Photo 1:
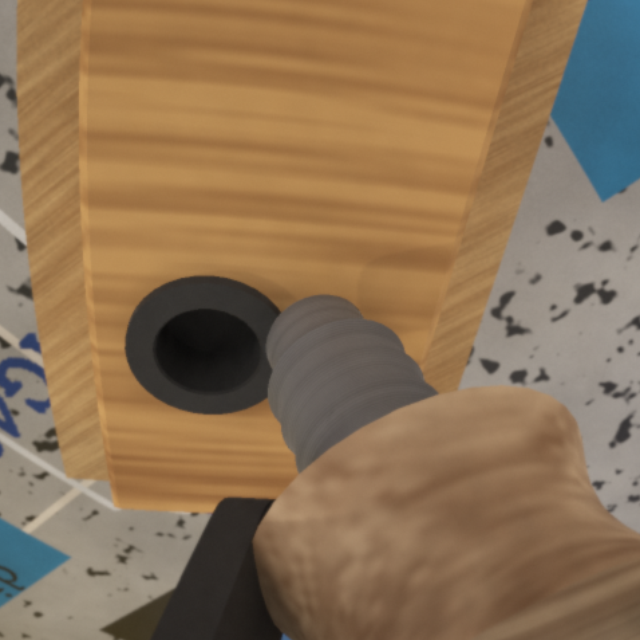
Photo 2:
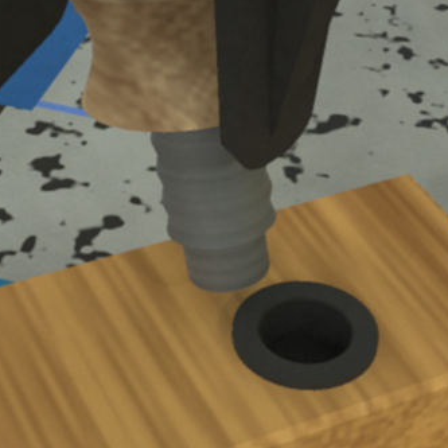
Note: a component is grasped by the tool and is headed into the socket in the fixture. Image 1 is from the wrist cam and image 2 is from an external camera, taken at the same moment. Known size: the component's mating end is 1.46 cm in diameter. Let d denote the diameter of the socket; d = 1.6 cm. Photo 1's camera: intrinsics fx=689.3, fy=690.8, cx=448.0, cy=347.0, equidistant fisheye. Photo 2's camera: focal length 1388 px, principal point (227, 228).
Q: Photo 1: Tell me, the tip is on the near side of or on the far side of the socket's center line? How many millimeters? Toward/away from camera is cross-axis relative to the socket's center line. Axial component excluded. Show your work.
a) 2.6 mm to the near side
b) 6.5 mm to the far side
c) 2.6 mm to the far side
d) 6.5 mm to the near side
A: Photo 1: tip at (314, 336), socket at (207, 354)
Photo 2: tip at (229, 271), socket at (305, 329)
Let g be the gap along the axis, d the offset away from photo 1's camera, and s the offset to the right in photo 1
s ≈ 15.5 mm
In photo 1 it looks -3.9 mm out along the axis: 0.65 g + 0.76 d - 0.09 s = -3.9
In photo 2 it looks -14.4 mm across the axis (right is positive): 0.81 d - 0.59 s = -14.4
Solving: g = 3.7 mm, d = -6.5 mm
So: d
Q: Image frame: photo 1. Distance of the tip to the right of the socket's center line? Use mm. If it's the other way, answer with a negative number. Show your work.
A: Tip at (314, 336), socket at (207, 354)
Gap along the axis ≈ 3.7 mm
Pushed straight in, it lands at (313, 320)
Its miss has a component of 105.0 px right
Scale that way ≈ 6.76 px/mm
Offset = 105.0 / 6.76 = 15.5 mm
So: 15.5
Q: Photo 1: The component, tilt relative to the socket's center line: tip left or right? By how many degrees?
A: left, 15°
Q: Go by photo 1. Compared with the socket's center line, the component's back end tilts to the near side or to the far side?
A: near side
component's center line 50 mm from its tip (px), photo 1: (489, 635)
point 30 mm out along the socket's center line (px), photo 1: (195, 519)
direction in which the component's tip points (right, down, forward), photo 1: [-0.45, -0.57, 0.68]
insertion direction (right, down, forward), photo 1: [-0.20, -0.64, 0.74]
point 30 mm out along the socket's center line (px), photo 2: (320, 193)
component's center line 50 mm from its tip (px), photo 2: (186, 3)
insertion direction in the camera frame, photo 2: [-0.04, 0.77, 0.63]
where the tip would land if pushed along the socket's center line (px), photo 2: (228, 287)
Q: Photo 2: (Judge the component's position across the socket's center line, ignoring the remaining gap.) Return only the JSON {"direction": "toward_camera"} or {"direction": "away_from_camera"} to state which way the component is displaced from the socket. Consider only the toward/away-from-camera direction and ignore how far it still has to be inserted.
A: {"direction": "away_from_camera"}
